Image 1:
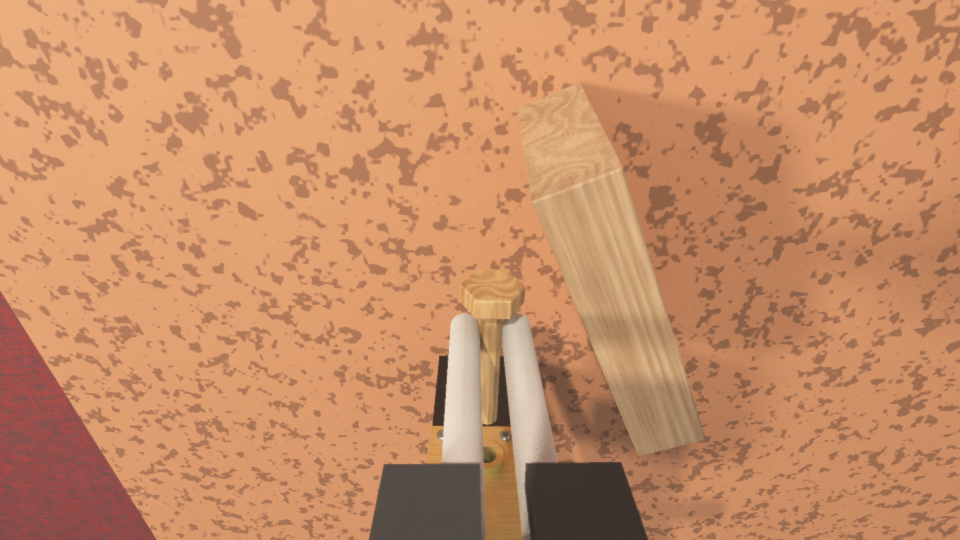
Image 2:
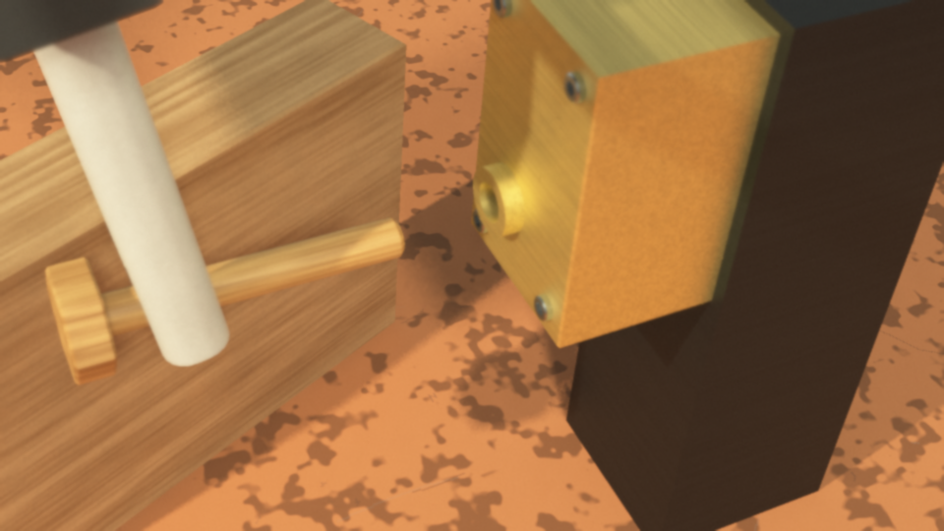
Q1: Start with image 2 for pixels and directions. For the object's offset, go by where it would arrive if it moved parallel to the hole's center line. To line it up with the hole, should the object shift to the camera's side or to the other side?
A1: the camera's side
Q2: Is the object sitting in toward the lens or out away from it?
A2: out
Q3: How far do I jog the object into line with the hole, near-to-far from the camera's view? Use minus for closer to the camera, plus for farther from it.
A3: -2 mm
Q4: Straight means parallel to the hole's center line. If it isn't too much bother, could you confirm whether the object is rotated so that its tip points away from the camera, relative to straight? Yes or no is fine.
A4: No
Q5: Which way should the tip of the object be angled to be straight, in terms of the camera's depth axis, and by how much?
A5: Away from the camera, 2°
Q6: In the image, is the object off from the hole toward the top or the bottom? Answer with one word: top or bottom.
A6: bottom
